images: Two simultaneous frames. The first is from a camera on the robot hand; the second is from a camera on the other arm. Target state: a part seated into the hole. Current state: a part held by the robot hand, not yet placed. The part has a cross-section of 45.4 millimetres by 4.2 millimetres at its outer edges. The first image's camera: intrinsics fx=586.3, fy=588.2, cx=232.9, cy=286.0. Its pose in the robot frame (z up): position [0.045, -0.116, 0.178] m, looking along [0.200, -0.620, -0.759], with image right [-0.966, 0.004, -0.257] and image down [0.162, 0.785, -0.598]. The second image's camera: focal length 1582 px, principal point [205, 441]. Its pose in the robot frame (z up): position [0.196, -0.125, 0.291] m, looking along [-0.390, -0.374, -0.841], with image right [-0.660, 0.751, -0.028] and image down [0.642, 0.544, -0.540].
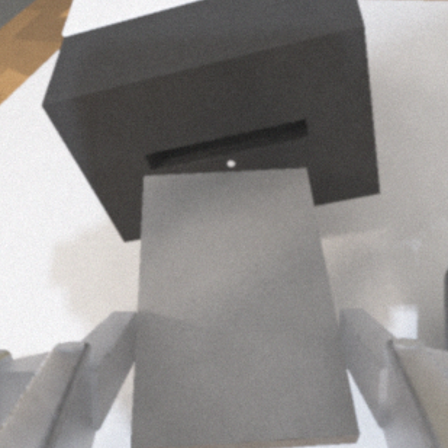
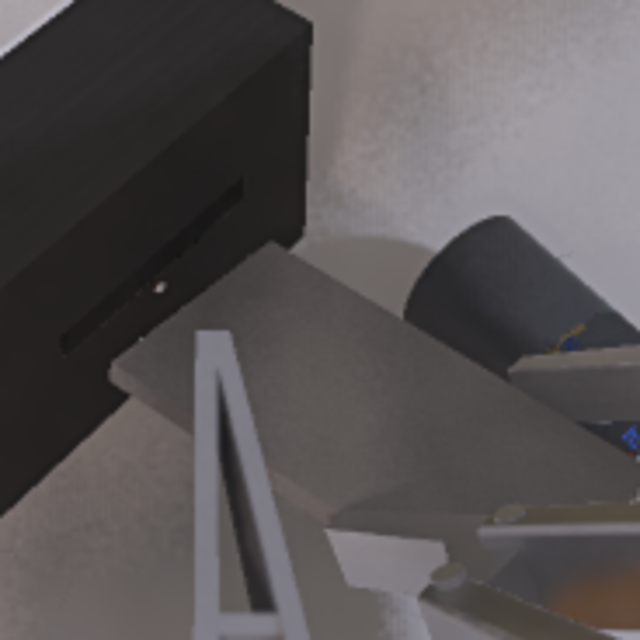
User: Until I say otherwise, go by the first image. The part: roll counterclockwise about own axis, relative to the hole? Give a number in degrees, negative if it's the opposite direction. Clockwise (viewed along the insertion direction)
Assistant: -14

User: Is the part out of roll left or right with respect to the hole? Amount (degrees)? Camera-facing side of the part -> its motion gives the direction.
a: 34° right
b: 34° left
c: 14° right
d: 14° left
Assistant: c

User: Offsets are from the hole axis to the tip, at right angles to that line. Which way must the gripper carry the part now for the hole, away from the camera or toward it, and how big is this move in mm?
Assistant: Toward the camera, 3.6 mm.

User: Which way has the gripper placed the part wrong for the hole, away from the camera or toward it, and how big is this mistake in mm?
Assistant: Away from the camera, 3.6 mm.

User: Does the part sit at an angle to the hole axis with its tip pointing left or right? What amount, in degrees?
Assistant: Left, 3°

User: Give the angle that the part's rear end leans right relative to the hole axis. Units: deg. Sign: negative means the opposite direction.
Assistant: 3
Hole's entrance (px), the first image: [225, 146]
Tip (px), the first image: [225, 177]
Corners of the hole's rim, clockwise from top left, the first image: [144, 155], [305, 119], [309, 137], [152, 171]
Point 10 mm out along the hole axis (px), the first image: [225, 169]
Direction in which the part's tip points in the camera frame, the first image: [-0.06, -0.79, 0.61]
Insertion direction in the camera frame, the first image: [0.00, -0.78, 0.62]
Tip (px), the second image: [192, 306]
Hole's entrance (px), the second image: [157, 264]
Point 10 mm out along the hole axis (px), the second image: [200, 294]
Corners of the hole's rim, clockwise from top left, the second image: [61, 337], [245, 174], [245, 197], [65, 359]
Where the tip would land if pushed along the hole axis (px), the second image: [154, 280]
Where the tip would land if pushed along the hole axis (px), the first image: [225, 156]
